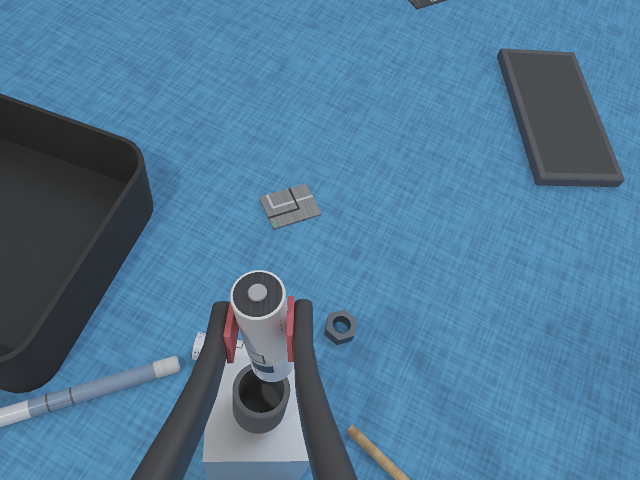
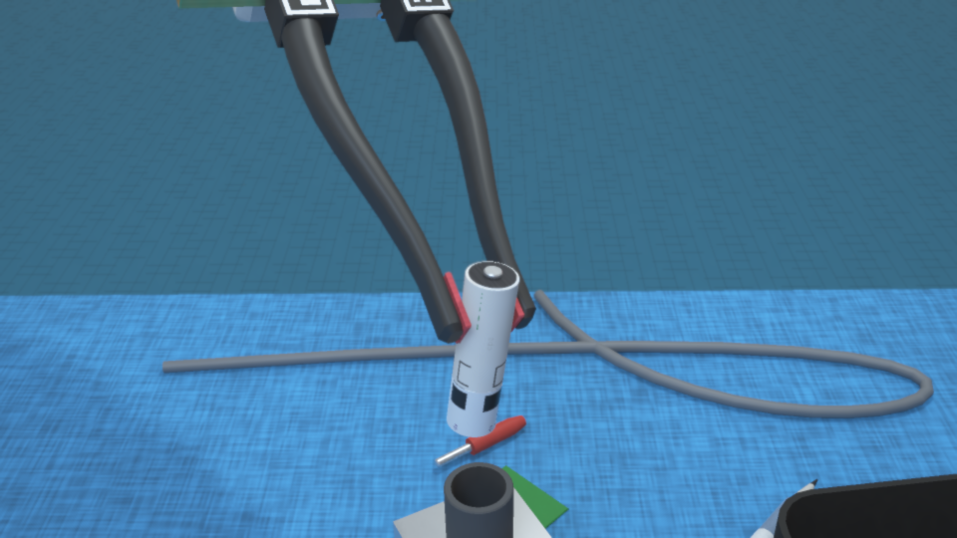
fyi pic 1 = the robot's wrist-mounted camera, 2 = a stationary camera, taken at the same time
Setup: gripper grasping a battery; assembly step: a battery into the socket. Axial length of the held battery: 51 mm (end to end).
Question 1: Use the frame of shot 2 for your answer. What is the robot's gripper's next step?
Swing the battery's back end 8 degrees to the left, pivoting on its leading end. Move the battery 1.8 mm to the right and 2.4 mm further from the camera. Then guide it straight in.
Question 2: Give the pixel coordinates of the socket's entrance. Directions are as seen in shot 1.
(261, 389)
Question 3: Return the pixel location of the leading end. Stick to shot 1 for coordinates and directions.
(273, 361)
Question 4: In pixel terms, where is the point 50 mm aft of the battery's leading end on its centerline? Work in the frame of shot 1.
(257, 293)
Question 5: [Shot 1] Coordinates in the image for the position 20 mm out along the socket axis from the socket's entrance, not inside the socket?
(263, 373)
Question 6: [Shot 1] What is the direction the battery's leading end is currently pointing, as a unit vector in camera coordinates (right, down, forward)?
[0.01, 0.52, 0.85]
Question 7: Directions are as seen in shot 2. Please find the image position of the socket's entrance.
(478, 486)
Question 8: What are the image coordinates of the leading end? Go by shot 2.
(471, 421)
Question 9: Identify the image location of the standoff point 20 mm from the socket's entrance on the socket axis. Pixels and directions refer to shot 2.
(477, 438)
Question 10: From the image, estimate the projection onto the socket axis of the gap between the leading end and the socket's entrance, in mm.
28.7 mm
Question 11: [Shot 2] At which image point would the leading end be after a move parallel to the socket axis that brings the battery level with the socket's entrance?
(473, 492)
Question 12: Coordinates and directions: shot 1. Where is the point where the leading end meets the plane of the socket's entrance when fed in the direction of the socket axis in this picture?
(268, 385)
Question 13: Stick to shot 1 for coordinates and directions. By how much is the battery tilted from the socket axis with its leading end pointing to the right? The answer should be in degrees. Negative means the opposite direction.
8
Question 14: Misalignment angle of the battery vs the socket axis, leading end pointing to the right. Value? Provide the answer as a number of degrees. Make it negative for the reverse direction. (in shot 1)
8
